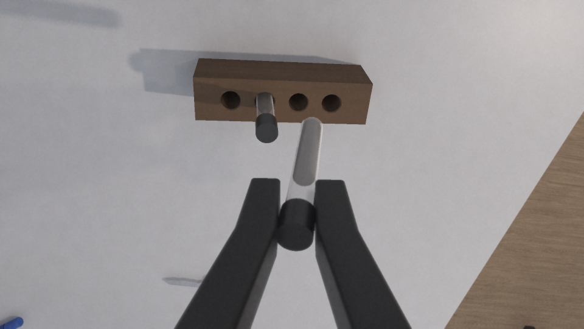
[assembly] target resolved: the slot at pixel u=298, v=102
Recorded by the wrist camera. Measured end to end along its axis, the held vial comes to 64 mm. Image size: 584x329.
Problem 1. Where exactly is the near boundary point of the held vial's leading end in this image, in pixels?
(310, 117)

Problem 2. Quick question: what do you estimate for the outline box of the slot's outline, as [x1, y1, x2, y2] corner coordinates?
[288, 93, 307, 111]

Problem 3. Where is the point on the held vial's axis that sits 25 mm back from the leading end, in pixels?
(306, 159)

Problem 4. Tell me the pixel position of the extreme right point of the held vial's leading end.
(321, 124)

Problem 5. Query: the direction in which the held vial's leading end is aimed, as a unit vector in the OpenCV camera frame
[0.12, -0.56, 0.82]

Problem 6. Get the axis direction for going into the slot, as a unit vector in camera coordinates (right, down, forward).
[-0.09, -0.54, 0.84]

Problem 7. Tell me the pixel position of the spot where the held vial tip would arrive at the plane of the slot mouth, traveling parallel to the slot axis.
(297, 73)

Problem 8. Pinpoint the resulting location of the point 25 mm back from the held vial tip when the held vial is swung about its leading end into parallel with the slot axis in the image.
(321, 158)

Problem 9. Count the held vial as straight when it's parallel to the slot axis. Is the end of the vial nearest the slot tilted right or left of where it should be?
right

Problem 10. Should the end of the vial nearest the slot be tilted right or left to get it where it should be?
left

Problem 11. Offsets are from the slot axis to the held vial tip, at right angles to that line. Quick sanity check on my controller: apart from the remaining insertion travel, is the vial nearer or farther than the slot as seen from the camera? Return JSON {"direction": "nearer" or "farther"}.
{"direction": "nearer"}

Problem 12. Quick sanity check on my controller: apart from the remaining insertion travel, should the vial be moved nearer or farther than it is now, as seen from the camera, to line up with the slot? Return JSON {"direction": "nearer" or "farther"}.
{"direction": "farther"}
